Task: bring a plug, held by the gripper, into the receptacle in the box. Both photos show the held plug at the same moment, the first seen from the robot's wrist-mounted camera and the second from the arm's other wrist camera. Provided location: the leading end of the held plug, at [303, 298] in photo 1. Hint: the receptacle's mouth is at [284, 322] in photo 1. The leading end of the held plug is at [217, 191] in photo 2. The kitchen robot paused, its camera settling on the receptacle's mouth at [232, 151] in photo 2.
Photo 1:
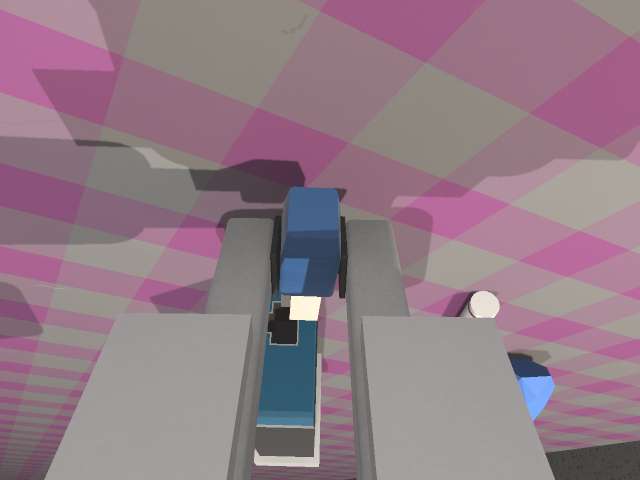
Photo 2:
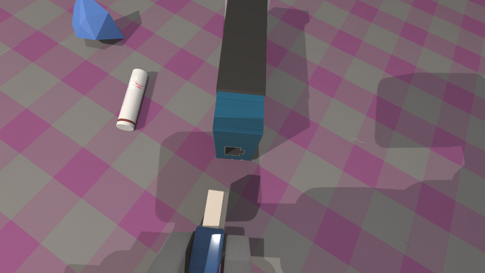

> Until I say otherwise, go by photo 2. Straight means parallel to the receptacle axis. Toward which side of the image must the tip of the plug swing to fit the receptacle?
Left
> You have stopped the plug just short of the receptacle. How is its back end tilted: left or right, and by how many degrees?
Left, 3.2°
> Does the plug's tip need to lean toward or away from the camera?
It needs to lean away from the camera.
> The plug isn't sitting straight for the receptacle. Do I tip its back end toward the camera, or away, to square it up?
Toward
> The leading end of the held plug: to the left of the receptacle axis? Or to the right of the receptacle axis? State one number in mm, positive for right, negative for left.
-5.5
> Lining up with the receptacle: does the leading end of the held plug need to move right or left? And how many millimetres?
Right, 5.5 mm
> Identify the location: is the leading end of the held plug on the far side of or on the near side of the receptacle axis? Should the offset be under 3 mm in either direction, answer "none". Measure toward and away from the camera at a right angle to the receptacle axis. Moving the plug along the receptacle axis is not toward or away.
none
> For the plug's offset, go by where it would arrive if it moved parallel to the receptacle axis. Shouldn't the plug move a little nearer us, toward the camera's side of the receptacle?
No
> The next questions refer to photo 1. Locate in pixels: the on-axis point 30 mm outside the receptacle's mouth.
[279, 277]
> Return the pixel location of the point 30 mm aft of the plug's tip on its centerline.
[311, 230]
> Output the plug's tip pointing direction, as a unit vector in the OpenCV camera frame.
[-0.07, 0.54, 0.84]
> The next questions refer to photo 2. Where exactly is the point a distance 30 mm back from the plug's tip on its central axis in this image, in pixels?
[205, 266]
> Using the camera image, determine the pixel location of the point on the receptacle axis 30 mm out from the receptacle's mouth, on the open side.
[227, 216]
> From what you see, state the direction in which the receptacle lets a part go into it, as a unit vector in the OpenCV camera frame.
[0.06, -0.92, 0.38]
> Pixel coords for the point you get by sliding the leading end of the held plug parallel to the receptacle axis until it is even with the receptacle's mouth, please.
[221, 149]
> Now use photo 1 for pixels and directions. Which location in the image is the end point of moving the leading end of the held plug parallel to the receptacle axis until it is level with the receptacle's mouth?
[304, 326]
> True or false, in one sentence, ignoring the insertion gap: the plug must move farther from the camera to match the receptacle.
True, it must move farther from the camera.
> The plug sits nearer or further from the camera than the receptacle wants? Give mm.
Nearer, 1.5 mm.
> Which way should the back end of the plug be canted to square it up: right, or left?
It should be canted left.
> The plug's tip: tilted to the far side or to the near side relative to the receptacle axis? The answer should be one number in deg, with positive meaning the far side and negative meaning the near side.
-3.3
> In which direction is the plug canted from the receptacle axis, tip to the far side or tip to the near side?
Near side
